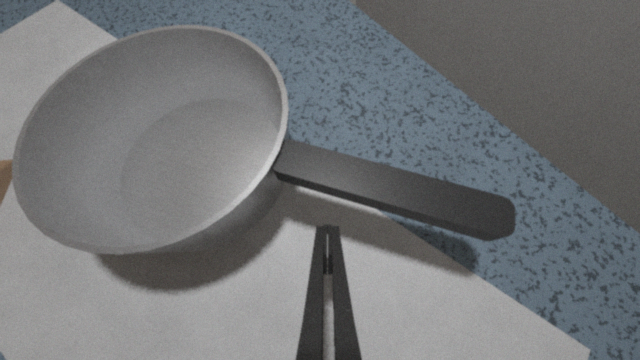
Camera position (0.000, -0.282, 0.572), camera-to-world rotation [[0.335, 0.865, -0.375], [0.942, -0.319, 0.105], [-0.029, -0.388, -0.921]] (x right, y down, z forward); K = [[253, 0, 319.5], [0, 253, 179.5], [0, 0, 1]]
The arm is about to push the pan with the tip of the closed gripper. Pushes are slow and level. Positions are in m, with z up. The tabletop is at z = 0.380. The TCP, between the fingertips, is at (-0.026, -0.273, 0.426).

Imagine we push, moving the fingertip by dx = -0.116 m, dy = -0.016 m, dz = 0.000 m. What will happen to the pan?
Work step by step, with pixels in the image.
The push goes from (327, 234) to (253, 93).
In the image, it goes mostly up.
The center of mass is at (198, 153). Projected to the push's height, it's at (184, 138).
The push's line passes right of the center of mass.
Pushing up, right of the center of mass, turns it counterclockwise.
Answer: It slides, and turns counterclockwise by about 35° (seen from above).

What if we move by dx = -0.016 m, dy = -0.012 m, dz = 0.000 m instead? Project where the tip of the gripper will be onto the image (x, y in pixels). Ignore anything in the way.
(299, 215)

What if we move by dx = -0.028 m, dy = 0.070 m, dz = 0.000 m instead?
(414, 155)

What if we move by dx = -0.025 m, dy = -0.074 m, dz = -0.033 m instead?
(216, 245)

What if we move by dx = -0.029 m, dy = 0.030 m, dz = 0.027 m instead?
(362, 154)

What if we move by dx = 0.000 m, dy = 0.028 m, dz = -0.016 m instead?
(368, 224)

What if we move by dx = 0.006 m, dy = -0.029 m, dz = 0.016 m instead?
(276, 258)

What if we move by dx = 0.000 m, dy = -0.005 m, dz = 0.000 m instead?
(318, 237)
